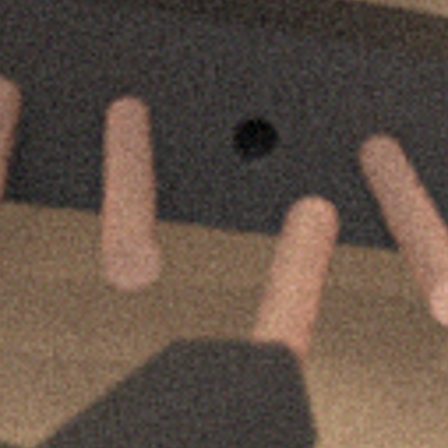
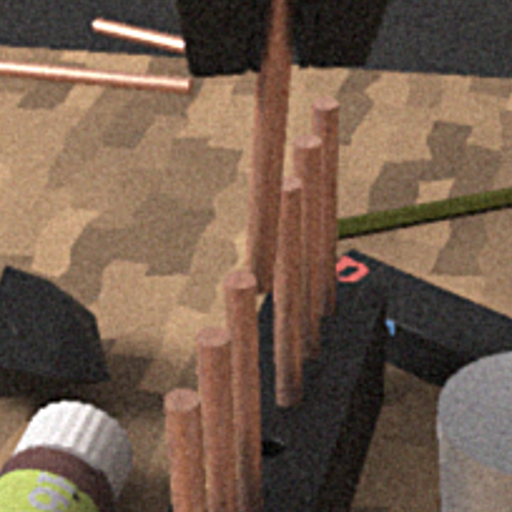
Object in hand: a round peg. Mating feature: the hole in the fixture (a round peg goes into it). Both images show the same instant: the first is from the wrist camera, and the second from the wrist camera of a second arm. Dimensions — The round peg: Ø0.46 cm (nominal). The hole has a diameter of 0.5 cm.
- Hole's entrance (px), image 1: [255, 140]
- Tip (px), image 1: [312, 222]
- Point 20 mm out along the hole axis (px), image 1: [272, 200]
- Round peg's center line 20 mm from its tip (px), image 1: [284, 328]
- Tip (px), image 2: [258, 283]
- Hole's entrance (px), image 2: [269, 448]
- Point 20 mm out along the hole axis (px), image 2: [267, 348]
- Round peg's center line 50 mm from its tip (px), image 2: [278, 6]
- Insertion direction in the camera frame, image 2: [0.02, 0.77, 0.64]
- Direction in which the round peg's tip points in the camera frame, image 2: [-0.05, 0.59, 0.81]
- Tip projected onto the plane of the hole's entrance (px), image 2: [263, 437]
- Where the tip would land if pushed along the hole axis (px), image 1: [280, 128]

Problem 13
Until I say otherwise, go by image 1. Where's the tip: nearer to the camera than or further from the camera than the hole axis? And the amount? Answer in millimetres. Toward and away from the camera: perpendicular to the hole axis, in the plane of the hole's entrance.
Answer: Nearer, 0.4 mm

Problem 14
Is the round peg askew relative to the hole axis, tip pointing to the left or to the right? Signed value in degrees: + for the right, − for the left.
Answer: +15

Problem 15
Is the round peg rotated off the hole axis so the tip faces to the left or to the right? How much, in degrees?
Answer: Right, 15°
